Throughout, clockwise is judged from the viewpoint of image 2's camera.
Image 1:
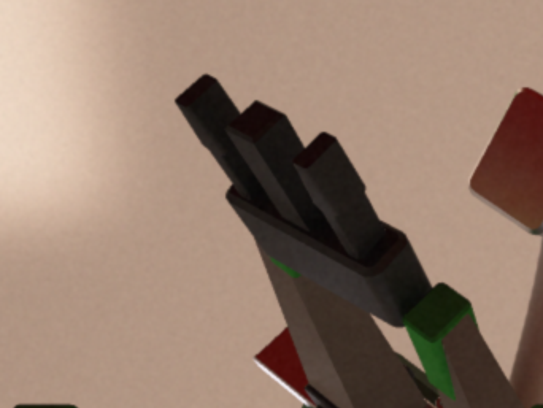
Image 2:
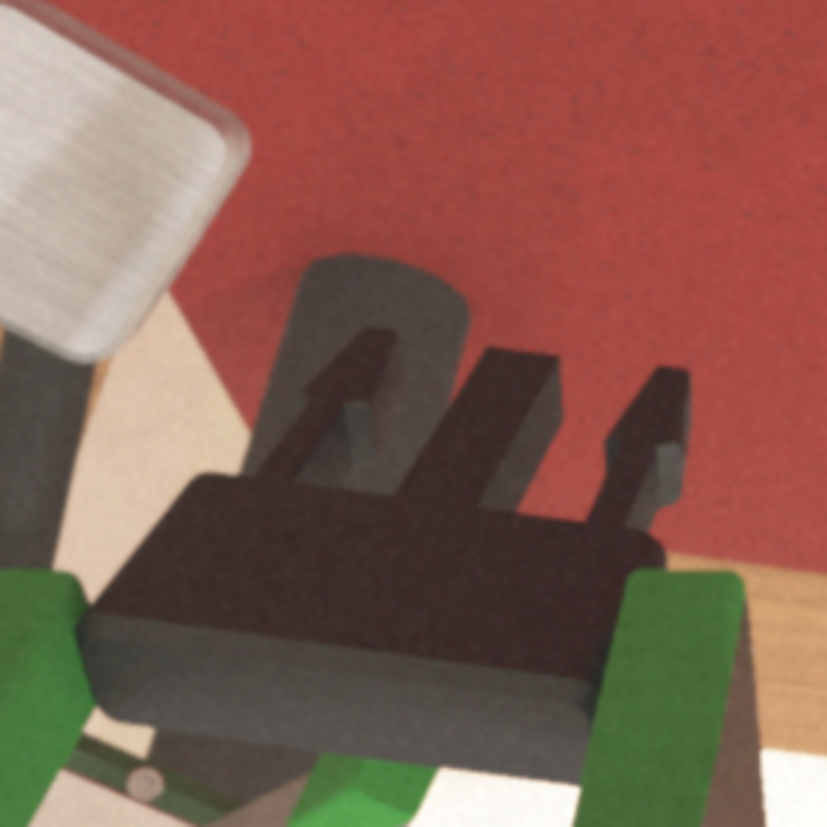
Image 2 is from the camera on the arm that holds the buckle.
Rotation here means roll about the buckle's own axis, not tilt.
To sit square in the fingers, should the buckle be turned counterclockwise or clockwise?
counterclockwise
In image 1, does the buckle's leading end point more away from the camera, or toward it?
toward
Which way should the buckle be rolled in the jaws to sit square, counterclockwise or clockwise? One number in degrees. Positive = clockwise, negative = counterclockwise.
-5
